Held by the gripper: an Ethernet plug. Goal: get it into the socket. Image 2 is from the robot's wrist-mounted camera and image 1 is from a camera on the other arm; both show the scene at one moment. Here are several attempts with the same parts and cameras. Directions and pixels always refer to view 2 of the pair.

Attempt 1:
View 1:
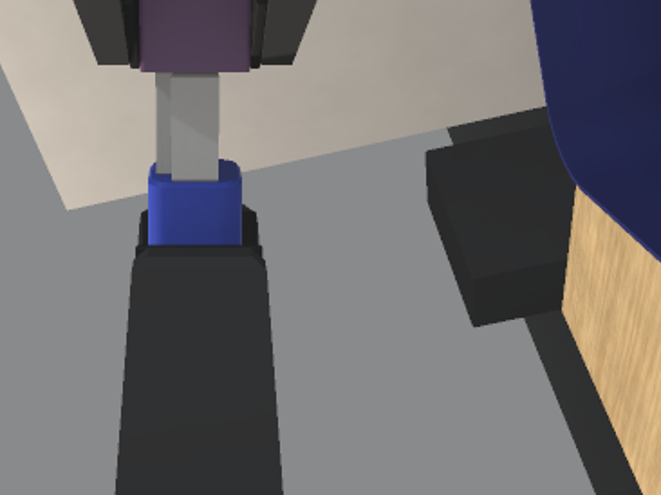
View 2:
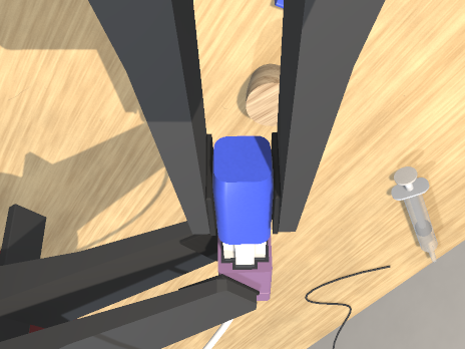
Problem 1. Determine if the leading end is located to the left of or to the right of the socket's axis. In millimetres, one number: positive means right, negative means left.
0
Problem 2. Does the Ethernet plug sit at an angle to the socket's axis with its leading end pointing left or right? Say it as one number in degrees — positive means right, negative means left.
0
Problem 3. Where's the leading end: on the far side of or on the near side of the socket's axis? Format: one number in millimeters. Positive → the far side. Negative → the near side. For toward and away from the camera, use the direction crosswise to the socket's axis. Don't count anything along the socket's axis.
0
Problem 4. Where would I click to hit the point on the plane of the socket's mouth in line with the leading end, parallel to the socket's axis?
(244, 248)
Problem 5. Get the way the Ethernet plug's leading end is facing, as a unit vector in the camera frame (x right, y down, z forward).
[0.00, 0.45, 0.89]

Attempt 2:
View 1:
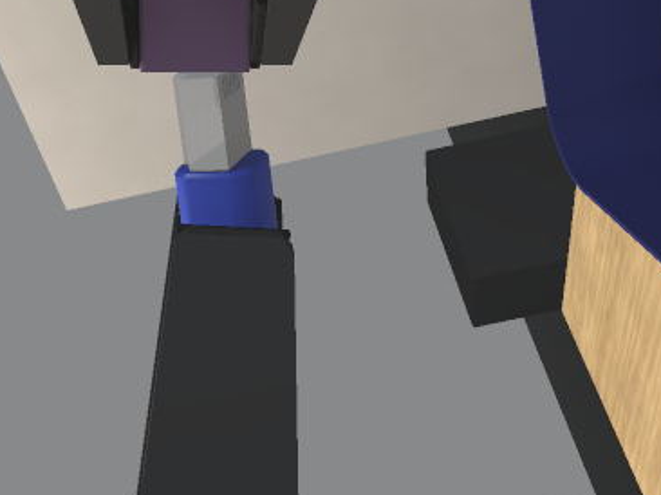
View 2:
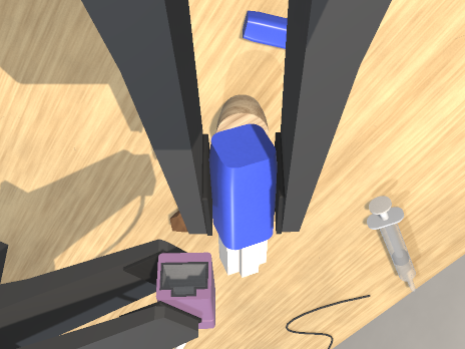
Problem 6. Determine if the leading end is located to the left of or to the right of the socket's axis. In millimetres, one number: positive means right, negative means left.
17
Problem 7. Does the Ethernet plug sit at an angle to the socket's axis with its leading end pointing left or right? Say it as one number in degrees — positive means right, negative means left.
-2
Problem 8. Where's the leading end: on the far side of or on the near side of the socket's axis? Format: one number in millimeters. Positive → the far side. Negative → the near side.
0
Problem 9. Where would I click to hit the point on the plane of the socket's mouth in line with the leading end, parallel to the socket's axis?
(242, 267)
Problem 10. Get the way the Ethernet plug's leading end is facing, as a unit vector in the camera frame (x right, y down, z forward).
[-0.01, 0.60, 0.80]

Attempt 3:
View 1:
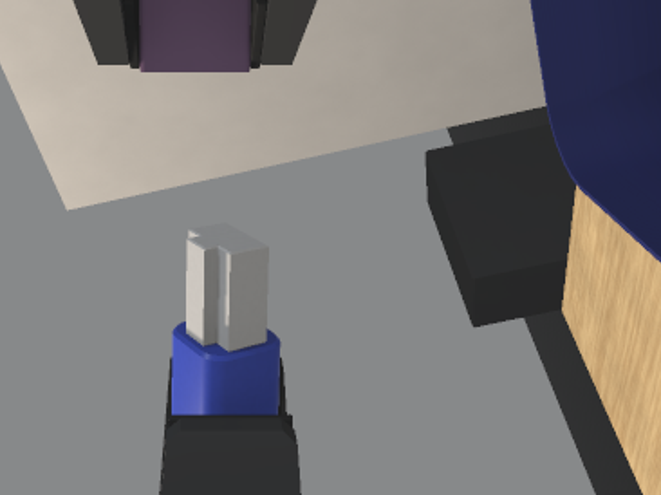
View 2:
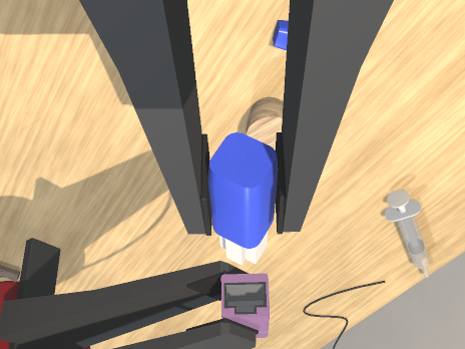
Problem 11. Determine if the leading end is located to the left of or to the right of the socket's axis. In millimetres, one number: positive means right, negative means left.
0
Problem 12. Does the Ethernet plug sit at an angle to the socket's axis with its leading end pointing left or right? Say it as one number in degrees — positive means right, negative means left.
-1
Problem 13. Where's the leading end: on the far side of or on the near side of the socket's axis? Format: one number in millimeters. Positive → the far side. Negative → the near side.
5
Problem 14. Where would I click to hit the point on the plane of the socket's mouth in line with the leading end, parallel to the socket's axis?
(244, 281)
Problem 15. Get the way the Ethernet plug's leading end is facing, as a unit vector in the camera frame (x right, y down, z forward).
[-0.01, 0.43, 0.90]
